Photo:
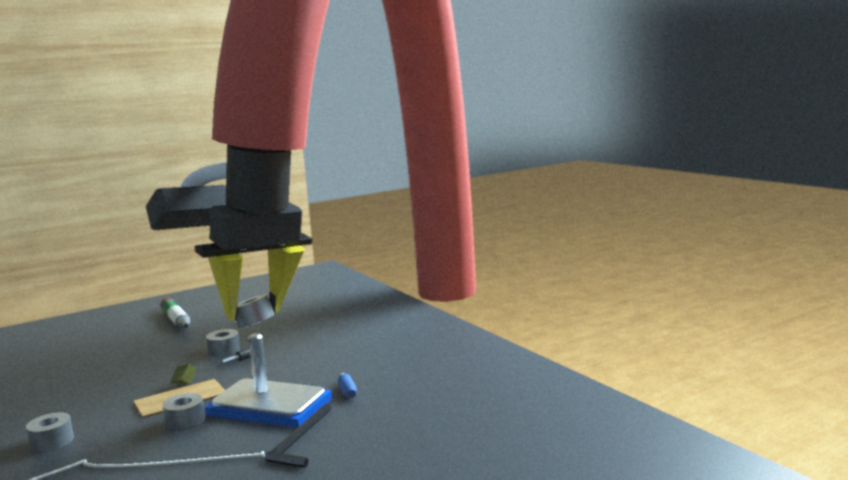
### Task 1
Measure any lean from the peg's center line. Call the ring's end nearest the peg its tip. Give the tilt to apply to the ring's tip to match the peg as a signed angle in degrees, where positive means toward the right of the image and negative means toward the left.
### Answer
-14°
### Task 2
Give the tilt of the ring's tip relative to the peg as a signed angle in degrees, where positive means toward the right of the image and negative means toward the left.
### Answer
+14°
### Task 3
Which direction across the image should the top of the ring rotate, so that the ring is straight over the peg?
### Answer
Right
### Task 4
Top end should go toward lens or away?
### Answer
toward
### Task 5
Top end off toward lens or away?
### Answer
away
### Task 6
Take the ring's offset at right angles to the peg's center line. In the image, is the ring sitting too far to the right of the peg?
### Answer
Yes
